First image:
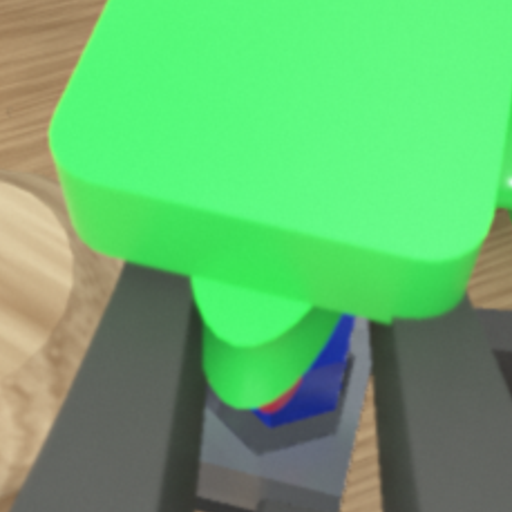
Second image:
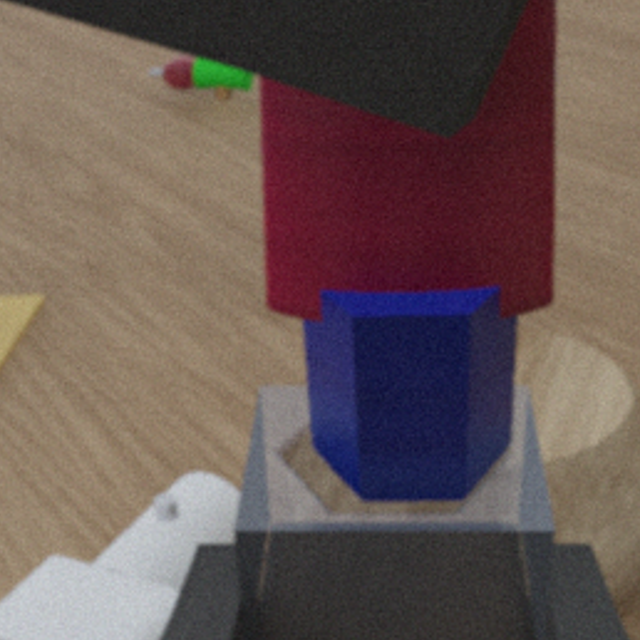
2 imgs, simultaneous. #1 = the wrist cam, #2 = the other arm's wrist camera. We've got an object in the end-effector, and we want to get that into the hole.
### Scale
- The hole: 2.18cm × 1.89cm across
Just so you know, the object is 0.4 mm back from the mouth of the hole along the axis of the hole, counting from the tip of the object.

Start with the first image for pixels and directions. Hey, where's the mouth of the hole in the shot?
[278, 377]
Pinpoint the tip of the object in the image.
[286, 366]
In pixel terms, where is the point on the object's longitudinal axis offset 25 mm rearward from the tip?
[292, 291]
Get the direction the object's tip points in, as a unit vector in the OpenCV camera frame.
[-0.06, 0.59, 0.80]
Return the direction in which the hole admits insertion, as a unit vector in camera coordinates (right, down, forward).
[-0.05, 0.61, 0.79]
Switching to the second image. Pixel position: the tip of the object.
[411, 452]
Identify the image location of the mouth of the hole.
[394, 451]
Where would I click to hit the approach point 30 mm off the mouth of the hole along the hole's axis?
[394, 141]
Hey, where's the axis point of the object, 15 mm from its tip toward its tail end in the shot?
[410, 310]
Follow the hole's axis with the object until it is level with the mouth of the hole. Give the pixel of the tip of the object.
[411, 455]
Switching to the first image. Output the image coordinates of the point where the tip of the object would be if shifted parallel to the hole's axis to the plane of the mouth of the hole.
[286, 368]
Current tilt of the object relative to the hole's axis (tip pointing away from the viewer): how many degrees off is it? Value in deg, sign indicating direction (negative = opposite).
1.3
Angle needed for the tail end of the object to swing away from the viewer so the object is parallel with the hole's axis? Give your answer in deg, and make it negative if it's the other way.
1.3
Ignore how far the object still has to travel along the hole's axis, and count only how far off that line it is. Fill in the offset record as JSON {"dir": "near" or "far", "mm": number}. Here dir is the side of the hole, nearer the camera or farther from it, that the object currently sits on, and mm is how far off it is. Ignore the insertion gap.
{"dir": "far", "mm": 1.4}
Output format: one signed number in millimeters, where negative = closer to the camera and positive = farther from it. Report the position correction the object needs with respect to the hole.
-1.4
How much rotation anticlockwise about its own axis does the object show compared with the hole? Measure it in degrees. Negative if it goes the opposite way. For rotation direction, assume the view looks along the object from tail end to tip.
0.3
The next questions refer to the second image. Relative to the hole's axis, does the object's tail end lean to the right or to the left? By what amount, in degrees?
Left, 1.0 degrees
